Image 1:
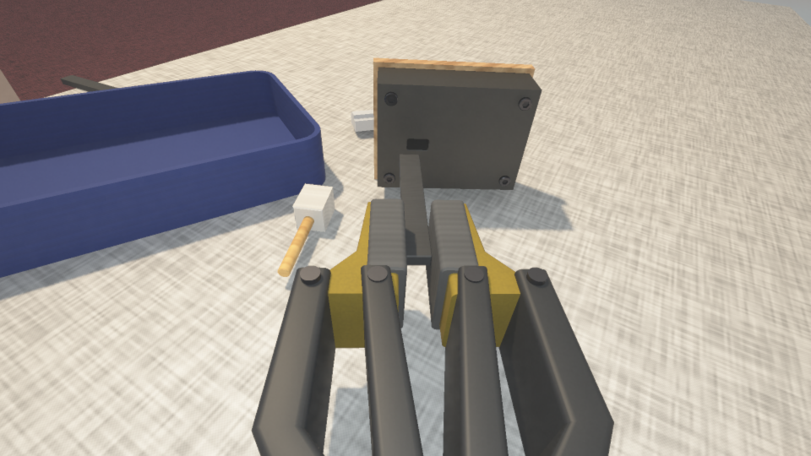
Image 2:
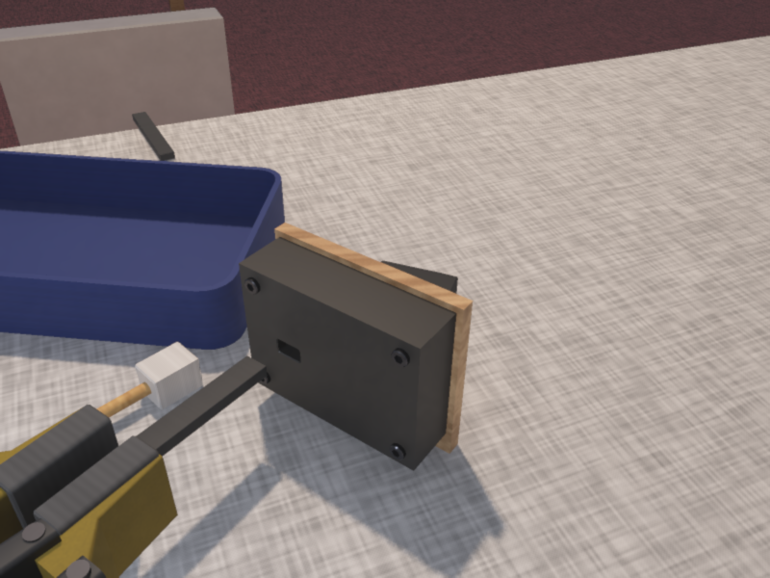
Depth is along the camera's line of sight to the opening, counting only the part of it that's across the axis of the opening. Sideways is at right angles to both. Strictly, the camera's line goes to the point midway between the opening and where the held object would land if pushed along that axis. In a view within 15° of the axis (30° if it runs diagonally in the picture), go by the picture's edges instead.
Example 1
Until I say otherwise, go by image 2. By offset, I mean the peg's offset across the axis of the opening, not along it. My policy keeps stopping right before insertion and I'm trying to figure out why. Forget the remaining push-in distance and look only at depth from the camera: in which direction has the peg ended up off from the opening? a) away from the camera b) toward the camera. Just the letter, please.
a
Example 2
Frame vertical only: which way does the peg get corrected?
Toward the bottom
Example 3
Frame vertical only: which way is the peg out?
Toward the top
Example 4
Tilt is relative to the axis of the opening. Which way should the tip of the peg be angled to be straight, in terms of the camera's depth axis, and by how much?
Toward the camera, 2°
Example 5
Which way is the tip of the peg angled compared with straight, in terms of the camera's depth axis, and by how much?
Away from the camera, 2°
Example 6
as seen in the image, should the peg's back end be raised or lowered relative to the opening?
it should be lowered.
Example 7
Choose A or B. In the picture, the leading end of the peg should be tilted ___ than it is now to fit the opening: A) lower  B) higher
B
